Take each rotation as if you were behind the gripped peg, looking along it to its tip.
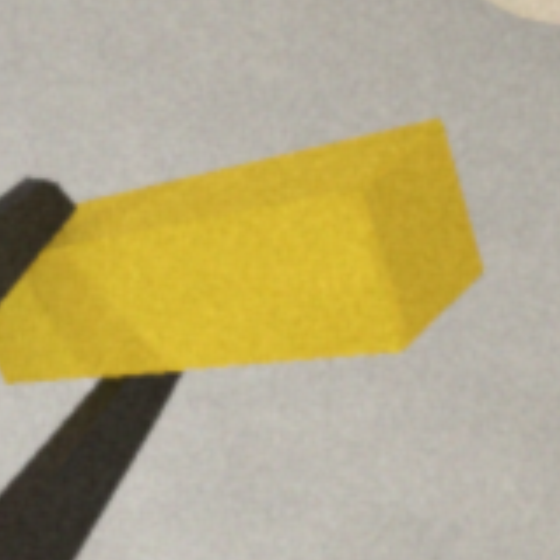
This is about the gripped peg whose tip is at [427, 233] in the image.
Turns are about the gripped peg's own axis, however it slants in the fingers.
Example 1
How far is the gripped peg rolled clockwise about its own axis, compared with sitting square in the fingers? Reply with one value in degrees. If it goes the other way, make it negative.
-21
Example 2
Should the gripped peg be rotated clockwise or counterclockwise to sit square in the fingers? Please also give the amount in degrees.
clockwise, 21°
